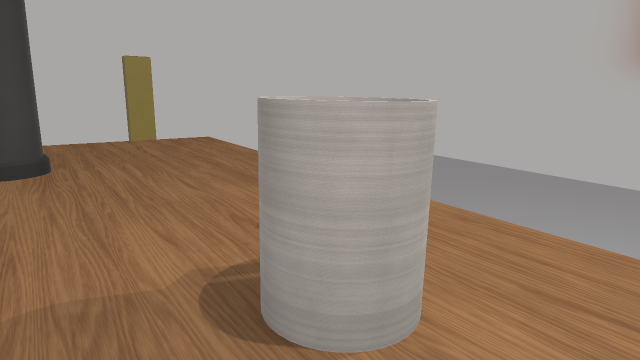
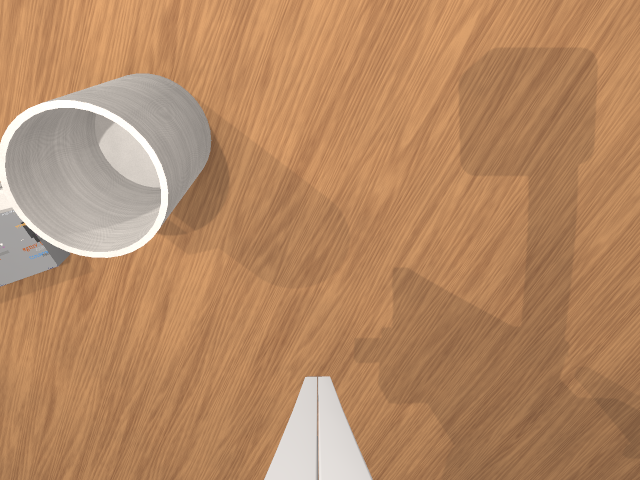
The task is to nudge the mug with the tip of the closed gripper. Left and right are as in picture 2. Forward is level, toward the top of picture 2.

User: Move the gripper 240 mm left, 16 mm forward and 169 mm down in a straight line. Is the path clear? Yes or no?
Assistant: No
